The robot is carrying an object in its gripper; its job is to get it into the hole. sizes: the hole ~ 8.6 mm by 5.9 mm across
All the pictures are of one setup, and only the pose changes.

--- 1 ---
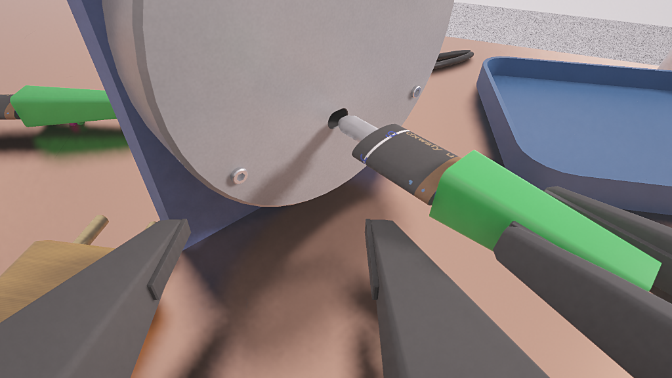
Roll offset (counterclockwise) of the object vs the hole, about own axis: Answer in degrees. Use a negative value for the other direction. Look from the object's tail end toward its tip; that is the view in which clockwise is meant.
0
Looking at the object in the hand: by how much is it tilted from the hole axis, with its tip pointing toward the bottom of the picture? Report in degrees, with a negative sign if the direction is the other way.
0
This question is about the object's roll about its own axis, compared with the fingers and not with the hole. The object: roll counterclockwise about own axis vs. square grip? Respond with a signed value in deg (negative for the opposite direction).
+4
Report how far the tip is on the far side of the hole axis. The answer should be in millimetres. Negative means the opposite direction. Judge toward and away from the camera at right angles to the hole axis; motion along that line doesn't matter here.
-0.2

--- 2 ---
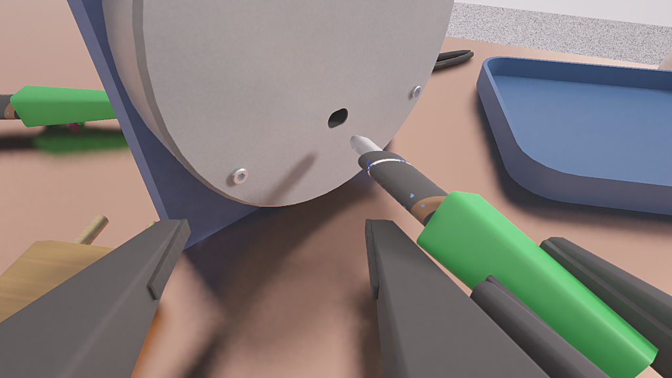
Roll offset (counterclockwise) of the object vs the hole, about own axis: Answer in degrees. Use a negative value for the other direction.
-29
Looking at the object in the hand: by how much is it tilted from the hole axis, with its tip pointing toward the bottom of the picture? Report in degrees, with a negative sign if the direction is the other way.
-7
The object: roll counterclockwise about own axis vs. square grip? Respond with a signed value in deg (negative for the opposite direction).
-29
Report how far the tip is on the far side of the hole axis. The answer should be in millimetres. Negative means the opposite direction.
+2.6

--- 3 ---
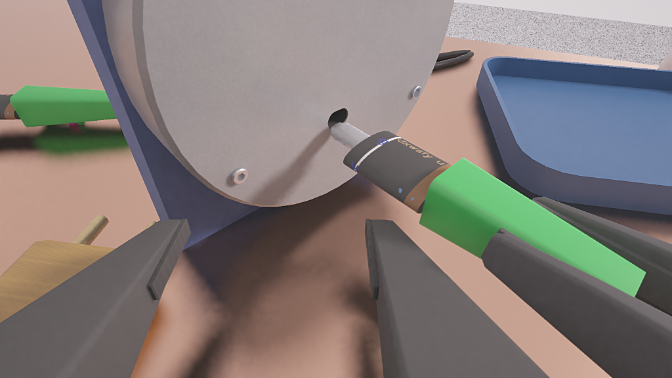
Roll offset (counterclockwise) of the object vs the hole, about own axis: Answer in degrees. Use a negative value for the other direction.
+1
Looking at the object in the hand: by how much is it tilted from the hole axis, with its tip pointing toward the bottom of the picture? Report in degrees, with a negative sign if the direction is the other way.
0
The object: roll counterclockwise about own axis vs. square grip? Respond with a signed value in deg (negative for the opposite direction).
+9
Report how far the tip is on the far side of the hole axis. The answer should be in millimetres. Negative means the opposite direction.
-0.5

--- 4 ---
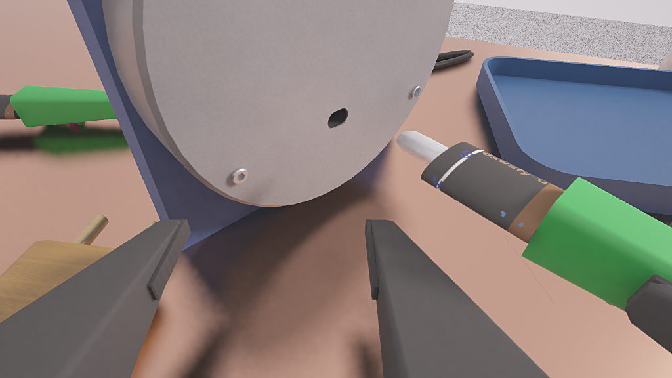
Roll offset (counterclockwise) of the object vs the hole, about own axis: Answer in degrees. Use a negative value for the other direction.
-3
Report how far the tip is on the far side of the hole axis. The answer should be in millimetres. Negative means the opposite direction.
-3.1

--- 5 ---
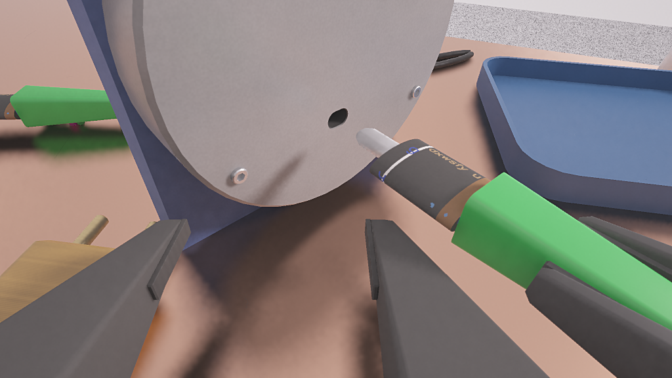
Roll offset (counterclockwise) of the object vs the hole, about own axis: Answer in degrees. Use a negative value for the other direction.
0
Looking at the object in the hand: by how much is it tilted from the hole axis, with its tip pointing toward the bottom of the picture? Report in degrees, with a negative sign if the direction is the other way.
-2
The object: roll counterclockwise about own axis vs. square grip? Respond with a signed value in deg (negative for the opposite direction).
0
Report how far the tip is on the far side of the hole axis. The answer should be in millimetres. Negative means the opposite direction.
-1.5
